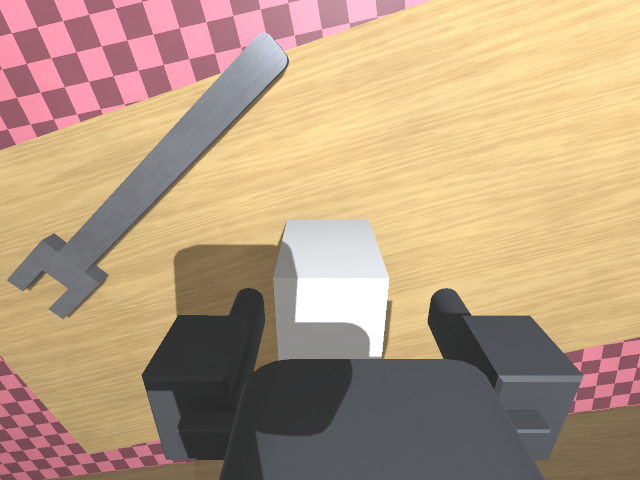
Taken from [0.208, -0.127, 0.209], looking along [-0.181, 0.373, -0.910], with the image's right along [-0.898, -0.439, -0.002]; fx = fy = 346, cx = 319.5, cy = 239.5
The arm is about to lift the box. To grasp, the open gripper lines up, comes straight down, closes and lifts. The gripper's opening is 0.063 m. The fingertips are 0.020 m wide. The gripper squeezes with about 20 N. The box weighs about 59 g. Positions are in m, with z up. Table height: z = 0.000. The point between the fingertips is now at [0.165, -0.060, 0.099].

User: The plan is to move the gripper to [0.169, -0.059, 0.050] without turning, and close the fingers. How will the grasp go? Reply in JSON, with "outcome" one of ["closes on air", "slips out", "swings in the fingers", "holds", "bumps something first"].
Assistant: {"outcome": "holds"}

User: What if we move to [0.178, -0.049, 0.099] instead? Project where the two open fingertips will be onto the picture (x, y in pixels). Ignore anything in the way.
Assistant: [221, 317] and [383, 317]

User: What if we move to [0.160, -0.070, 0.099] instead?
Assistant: [284, 293] and [452, 293]

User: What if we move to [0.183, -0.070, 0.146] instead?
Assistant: [180, 365] and [443, 365]

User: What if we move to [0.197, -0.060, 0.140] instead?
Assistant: [127, 356] and [368, 356]

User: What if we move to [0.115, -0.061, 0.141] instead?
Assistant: [399, 449] and [611, 449]
